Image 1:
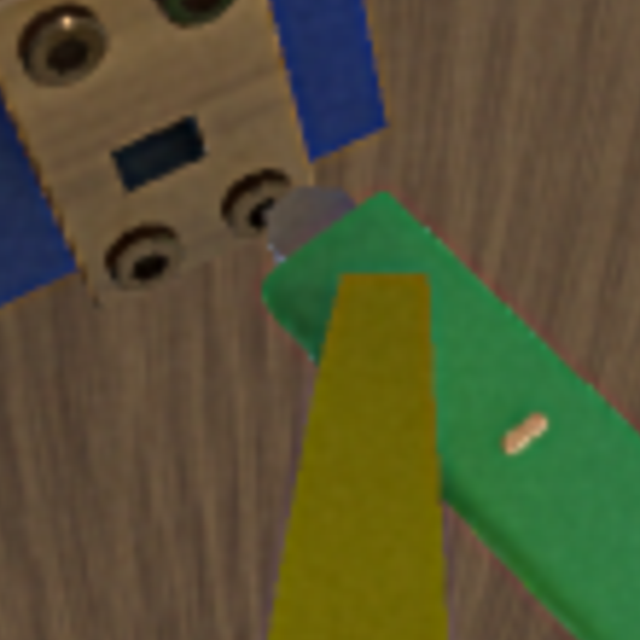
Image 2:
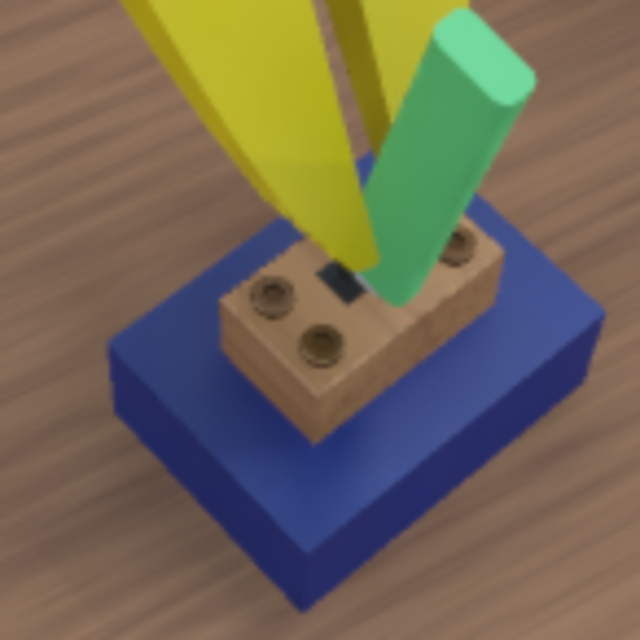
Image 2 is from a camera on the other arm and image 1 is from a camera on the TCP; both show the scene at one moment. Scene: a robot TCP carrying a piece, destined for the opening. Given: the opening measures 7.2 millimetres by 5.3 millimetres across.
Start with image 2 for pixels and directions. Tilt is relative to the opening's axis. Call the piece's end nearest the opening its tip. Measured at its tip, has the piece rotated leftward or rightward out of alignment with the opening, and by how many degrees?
Leftward, 8°
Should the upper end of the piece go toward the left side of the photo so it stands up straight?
Yes
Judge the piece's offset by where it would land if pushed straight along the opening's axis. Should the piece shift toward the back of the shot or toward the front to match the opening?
Toward the back
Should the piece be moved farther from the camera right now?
Yes
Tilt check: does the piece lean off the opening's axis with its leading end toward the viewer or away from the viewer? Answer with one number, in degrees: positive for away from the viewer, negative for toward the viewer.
8
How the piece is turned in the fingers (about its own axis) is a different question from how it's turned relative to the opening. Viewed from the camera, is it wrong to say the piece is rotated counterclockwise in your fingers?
No
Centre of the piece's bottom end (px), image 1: [285, 208]
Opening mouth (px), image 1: [159, 154]
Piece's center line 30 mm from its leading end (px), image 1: [541, 468]
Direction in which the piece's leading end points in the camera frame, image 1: [-0.63, -0.61, 0.48]
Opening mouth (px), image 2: [344, 279]
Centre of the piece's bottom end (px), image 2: [372, 282]
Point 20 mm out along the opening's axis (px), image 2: [350, 204]
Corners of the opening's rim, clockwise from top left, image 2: [313, 273], [341, 253], [374, 285], [347, 306]
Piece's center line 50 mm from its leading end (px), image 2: [450, 124]
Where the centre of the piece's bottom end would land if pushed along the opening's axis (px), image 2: [368, 315]
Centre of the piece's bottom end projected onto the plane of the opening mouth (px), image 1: [239, 129]
